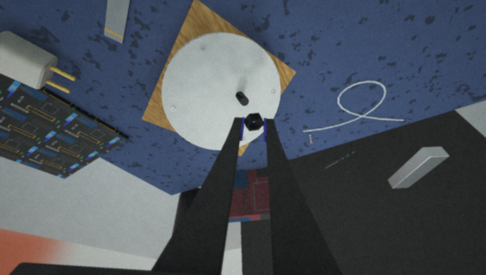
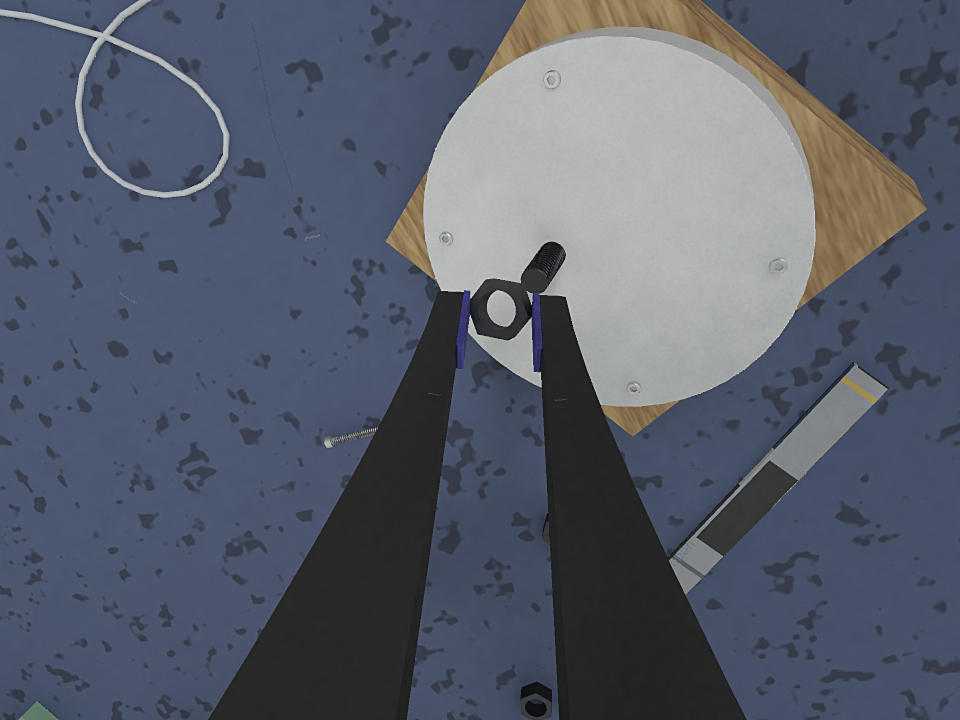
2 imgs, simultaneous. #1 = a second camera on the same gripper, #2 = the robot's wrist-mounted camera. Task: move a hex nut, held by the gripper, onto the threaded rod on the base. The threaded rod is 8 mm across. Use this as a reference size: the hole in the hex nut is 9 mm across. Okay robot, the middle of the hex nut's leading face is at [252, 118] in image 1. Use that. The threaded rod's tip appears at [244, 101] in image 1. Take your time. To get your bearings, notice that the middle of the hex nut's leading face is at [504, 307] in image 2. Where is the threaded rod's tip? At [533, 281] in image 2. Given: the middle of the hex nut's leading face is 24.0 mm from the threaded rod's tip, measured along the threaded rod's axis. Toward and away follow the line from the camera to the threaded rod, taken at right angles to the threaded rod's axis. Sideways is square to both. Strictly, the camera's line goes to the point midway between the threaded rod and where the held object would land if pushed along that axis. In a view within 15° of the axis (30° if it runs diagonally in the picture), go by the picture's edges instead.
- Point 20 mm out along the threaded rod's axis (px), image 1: [251, 110]
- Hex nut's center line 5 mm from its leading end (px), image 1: [254, 123]

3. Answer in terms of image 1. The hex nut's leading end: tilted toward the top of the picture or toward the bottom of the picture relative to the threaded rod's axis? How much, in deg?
Up, 24°

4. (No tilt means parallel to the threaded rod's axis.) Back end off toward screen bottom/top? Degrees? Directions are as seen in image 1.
Toward screen bottom, 24°
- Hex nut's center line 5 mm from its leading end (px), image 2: [498, 309]

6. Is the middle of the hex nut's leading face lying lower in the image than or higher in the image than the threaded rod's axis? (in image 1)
Lower
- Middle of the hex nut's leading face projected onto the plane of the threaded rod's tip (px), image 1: [244, 107]
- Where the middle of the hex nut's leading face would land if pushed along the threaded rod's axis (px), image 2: [535, 264]
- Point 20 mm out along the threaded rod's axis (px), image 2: [509, 317]

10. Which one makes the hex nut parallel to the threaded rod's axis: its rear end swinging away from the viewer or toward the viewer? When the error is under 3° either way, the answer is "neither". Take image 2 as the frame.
Away

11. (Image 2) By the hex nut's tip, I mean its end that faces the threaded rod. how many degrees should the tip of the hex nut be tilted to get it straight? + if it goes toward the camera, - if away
+22°
